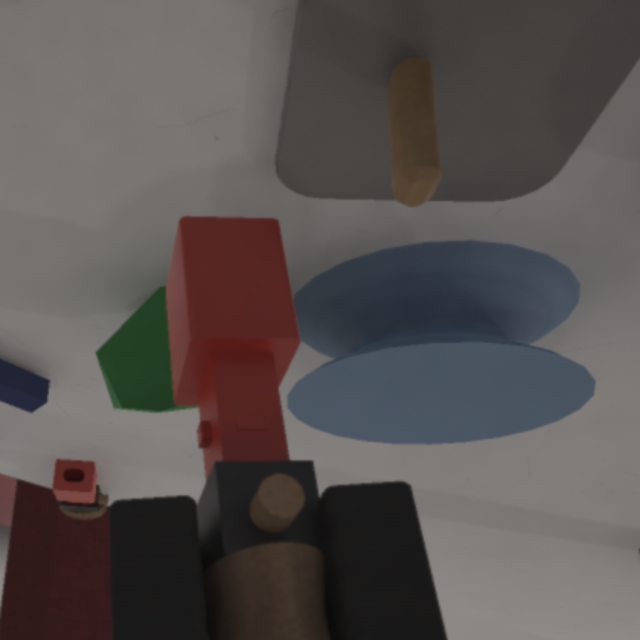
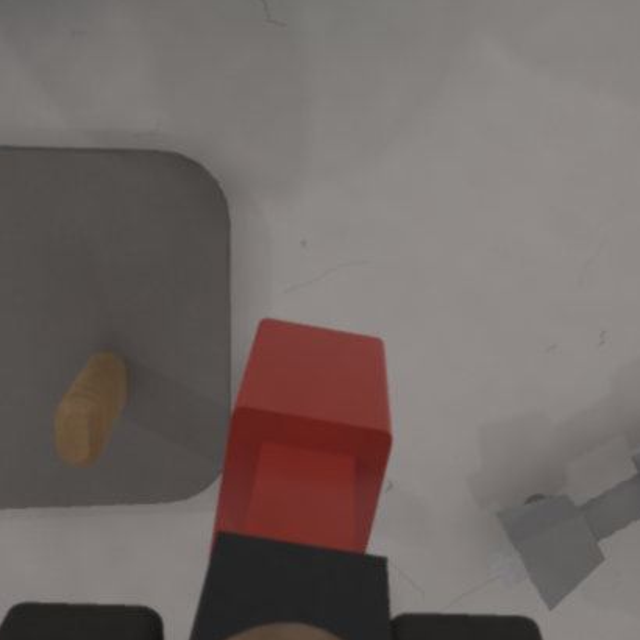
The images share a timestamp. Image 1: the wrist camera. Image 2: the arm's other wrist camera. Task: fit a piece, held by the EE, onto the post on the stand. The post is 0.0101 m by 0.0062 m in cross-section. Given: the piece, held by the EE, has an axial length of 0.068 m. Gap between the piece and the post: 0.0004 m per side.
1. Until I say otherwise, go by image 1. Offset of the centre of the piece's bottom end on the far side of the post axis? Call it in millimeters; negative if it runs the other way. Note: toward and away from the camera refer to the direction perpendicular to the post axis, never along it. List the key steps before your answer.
Image 1: leading end at (219, 256), post at (417, 194)
Image 2: leading end at (309, 396), post at (76, 436)
Let g be the gap along the axis, d the offset away from image 1's camera, and s the offset to the right in image 1
s ≈ -31.2 mm
In image 1 it looks 5.5 mm out along the axis: 0.82 g + 0.56 d + 0.08 s = 5.5
In image 2 it looks -16.0 mm out along the axis: 0.42 g - 0.73 d + 0.54 s = -16.0
Solving: g = 7.6 mm, d = 3.2 mm
=> +3.2
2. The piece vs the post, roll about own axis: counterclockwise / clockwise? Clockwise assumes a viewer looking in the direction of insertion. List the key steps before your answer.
Across its leading end, its midline runs from (171, 255) to (266, 257)
Matched to the post, that would run from (171, 260) to (267, 253)
So it's rolled about 9° clockwise
=> Clockwise
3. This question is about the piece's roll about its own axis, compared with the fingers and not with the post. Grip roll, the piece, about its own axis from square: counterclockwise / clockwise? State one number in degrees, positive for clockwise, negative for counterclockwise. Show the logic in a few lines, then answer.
Across its leading end, its midline runs from (171, 255) to (266, 257)
Square in the fingers, that would run from (171, 260) to (267, 253)
So it's rolled about 9° clockwise
=> +9
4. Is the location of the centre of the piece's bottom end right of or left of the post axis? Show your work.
Leading end at (219, 256), post at (417, 194)
Gap along the axis ≈ 7.6 mm
Pushed straight on, it lands at (220, 217)
Its miss has a component of 197.0 px left
Scale that way ≈ 6.31 px/mm
Offset = 197.0 / 6.31 = 31.2 mm
=> Left
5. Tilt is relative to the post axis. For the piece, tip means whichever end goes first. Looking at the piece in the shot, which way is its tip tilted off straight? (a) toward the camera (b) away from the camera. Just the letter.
b
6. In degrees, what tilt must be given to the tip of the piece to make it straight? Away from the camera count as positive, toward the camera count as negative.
-7°
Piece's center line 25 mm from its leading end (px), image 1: (235, 387)
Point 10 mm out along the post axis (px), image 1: (421, 249)
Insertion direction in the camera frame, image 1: [0.07, -0.93, 0.37]
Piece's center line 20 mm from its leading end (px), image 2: (299, 488)
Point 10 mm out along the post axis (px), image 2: (59, 468)
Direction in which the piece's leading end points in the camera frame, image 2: [-0.01, -0.35, 0.94]
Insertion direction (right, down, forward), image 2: [-0.14, -0.21, 0.97]
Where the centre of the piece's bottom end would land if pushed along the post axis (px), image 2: (305, 378)
